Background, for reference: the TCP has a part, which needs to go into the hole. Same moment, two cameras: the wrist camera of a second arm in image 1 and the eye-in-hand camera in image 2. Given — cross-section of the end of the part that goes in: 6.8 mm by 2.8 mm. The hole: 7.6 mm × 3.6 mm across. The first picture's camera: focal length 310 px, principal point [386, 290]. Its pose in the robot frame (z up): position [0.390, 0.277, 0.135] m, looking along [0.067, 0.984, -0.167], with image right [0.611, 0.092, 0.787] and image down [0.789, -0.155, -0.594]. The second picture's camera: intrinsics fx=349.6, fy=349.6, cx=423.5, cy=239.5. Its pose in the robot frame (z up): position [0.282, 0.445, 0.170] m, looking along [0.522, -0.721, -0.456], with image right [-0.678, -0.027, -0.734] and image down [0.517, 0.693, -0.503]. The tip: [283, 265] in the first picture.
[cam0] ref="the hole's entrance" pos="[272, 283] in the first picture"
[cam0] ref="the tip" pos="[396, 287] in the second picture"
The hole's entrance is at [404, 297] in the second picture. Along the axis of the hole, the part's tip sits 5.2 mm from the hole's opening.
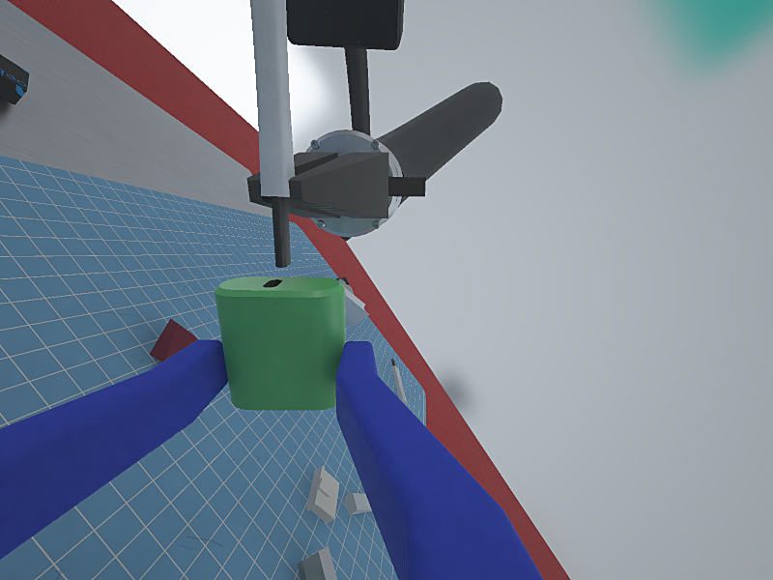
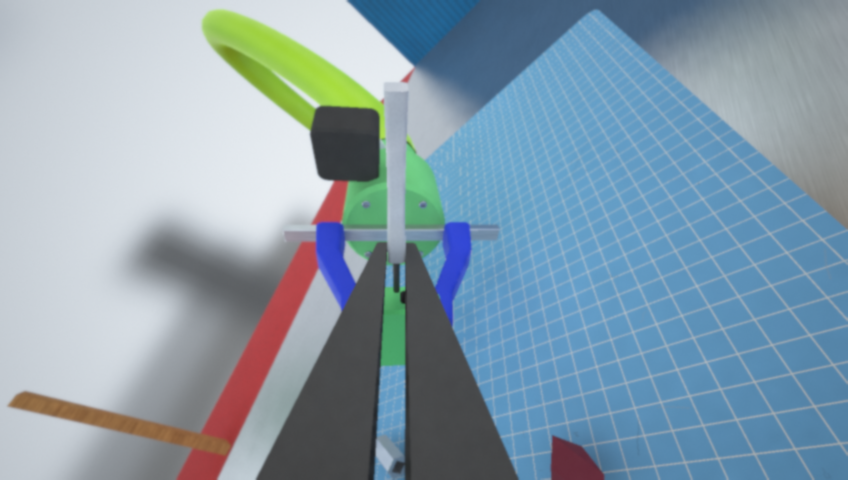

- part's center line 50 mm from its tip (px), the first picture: [271, 44]
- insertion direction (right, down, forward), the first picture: [-0.02, 0.95, 0.30]
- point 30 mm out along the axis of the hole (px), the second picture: [406, 238]
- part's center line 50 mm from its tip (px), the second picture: [396, 176]
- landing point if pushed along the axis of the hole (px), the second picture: [396, 296]
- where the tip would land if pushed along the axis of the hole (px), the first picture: [285, 284]
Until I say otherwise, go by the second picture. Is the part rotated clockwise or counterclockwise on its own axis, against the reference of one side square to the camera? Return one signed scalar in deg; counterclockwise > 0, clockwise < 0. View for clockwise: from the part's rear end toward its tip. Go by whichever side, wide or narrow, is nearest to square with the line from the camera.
2
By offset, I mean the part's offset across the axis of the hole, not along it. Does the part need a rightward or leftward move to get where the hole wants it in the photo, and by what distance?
Rightward, 3 mm
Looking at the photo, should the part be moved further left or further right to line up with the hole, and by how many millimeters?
Further right, 3 mm
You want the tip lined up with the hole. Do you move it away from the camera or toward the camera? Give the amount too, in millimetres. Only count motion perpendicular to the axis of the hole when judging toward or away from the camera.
0 mm
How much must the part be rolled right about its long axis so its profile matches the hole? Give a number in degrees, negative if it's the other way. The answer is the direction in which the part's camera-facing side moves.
0
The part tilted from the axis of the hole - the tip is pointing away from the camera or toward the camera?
away
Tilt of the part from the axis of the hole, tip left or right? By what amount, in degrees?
right, 1°
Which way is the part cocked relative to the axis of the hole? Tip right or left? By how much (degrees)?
right, 1°
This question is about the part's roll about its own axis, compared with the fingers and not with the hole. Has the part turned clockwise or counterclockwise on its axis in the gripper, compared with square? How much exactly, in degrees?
counterclockwise, 3°
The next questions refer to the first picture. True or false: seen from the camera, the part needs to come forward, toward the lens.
False
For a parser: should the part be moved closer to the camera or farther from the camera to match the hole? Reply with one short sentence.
It should be moved farther from the camera.
